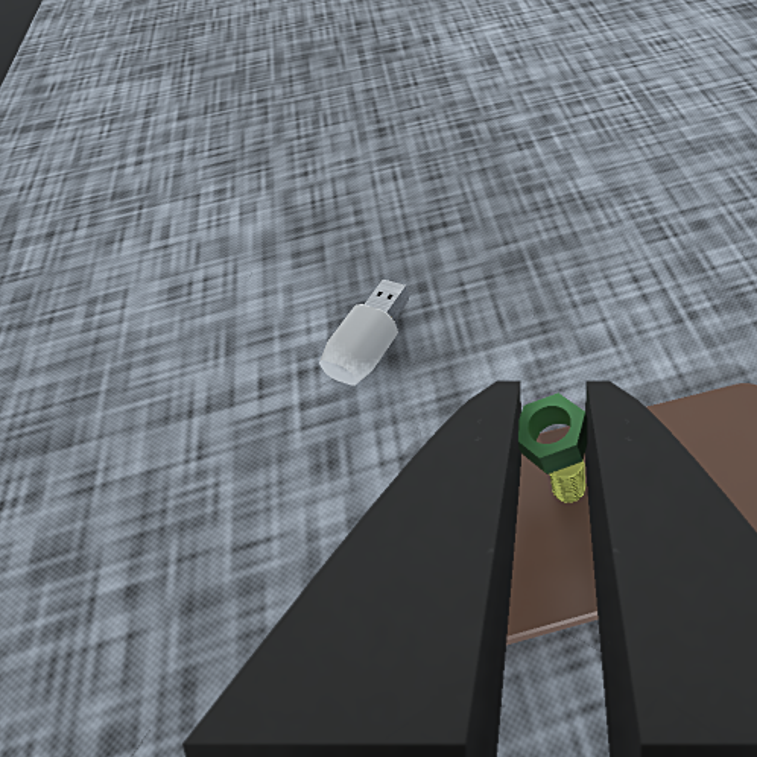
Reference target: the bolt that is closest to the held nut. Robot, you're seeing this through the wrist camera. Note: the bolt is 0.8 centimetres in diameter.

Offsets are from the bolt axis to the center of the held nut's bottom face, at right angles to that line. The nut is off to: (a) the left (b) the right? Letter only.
a
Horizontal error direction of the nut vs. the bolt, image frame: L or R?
L
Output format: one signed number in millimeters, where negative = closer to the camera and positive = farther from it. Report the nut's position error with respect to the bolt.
-2.0
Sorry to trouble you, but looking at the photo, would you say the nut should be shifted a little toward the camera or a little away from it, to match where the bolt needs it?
away
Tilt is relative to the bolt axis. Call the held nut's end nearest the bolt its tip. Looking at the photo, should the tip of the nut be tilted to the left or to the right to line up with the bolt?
To the left.
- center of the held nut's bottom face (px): x=556, y=442
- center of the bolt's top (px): x=565, y=461
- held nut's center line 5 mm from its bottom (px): x=551, y=429
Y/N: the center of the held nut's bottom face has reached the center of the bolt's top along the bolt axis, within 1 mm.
no
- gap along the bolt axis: 1.25 cm
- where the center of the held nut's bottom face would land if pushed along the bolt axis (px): x=560, y=470
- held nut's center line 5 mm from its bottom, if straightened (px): x=555, y=429
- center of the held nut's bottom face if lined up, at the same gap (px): x=562, y=432
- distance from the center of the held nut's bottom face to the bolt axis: 0.25 cm
